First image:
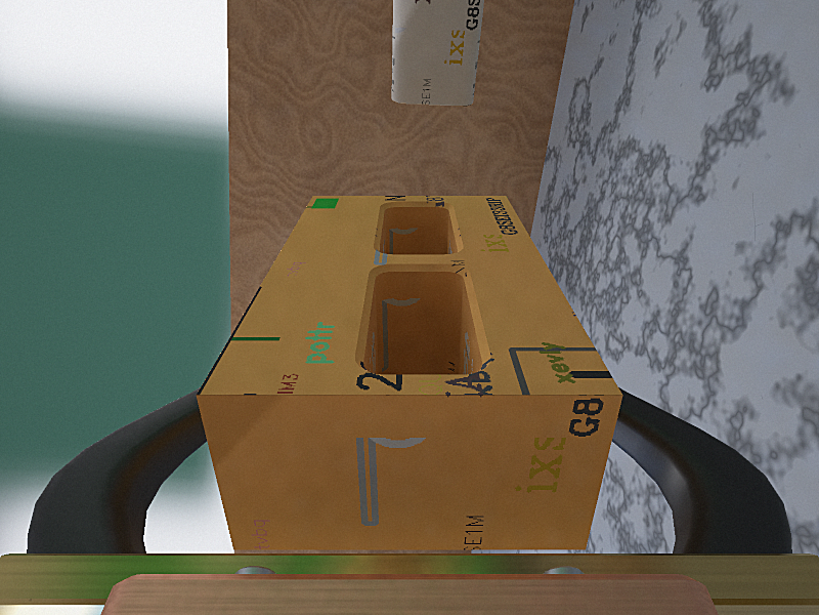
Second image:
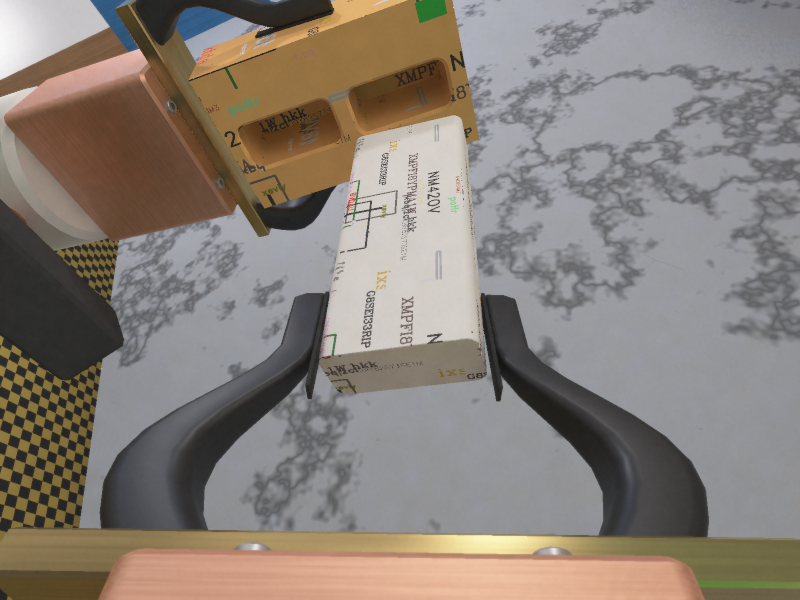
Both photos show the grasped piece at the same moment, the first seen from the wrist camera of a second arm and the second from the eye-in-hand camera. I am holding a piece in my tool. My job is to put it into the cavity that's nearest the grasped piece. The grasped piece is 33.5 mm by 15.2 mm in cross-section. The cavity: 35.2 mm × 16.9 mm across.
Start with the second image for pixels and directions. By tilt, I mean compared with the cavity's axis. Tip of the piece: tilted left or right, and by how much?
Right by 9°
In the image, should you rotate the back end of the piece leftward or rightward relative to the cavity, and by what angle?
Rightward, 9°
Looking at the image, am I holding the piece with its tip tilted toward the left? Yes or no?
No
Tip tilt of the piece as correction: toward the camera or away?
As correction, the tip should be tilted 3° away from the camera.
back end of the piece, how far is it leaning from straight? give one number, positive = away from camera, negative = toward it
+3°
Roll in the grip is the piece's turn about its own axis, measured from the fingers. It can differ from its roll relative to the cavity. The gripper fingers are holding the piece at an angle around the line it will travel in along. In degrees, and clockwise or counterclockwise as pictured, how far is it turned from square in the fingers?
15 degrees, counterclockwise
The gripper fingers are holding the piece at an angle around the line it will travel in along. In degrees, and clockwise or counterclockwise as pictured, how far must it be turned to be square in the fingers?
15 degrees, clockwise
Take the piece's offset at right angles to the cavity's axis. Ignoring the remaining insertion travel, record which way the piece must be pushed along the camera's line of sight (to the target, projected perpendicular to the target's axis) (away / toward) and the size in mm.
Toward, 2.6 mm
